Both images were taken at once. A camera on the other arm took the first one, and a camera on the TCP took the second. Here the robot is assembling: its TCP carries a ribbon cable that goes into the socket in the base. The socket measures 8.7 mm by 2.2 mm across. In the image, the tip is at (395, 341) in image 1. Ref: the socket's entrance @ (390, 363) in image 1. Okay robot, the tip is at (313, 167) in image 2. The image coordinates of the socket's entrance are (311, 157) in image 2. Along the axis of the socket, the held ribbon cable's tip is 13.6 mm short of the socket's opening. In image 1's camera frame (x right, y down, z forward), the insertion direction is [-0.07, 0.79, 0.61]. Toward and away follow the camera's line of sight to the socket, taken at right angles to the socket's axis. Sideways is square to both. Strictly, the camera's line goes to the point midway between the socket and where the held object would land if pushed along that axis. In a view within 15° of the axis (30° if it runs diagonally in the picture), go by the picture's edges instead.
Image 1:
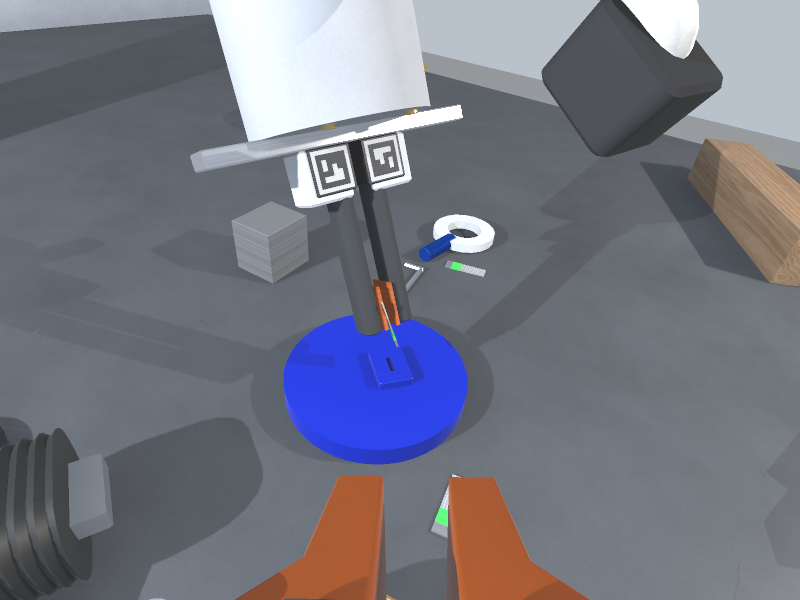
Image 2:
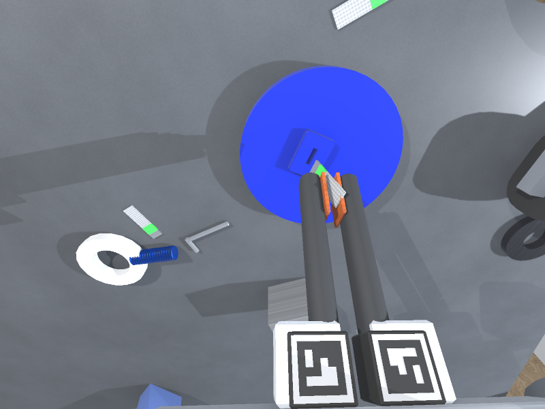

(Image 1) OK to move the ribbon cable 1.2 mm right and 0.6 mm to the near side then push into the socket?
No. That move goes the wrong way. Tilt the ribbon cable's tail end 17 degrees right and 6 degrees to the far side, pivoting on its tip. Move the ribbon cable 1.2 mm left and 0.6 mm to the near side. Then slide it straight in.
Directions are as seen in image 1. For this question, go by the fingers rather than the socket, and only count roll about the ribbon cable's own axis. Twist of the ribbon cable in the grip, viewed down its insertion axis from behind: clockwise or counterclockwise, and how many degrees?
Clockwise 21°
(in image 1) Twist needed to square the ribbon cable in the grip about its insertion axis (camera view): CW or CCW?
CCW
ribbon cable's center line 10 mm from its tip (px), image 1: (389, 325)
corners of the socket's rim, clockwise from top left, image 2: (313, 148), (317, 150), (309, 165), (305, 163)
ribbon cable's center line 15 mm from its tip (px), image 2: (328, 185)
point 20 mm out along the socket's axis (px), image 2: (318, 174)
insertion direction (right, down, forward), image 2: [-0.04, -0.54, 0.84]
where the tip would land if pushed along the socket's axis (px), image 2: (309, 156)
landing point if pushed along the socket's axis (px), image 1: (393, 362)
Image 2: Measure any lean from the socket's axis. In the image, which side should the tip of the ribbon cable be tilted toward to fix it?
Right
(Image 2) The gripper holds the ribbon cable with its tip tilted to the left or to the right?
The tip is tilted to the left.
